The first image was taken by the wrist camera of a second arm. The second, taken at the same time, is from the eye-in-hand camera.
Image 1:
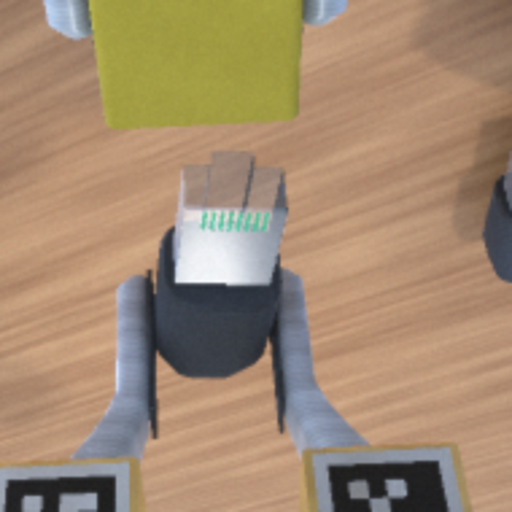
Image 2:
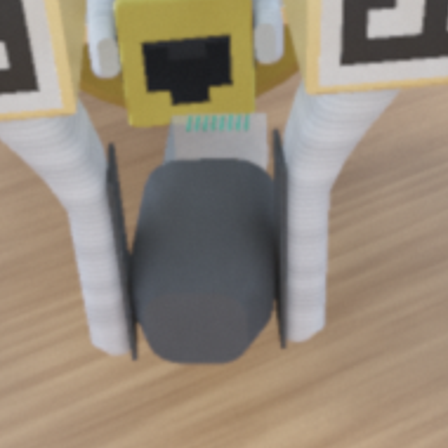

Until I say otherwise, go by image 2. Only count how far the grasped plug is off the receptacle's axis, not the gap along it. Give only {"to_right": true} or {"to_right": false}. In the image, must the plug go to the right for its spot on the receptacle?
{"to_right": false}
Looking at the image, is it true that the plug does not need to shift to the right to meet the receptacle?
Yes
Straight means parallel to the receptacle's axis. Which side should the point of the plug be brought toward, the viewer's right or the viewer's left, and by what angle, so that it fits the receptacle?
The viewer's left, 7°
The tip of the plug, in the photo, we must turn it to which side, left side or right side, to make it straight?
left
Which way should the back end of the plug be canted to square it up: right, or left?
It should be canted right.
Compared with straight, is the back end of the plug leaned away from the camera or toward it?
Away from the camera
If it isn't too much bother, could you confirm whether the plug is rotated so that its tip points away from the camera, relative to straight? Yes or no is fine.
No
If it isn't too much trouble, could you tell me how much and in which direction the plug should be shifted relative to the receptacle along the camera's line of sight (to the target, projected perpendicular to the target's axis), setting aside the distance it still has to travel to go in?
1.1 mm toward the camera
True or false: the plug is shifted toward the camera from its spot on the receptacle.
False
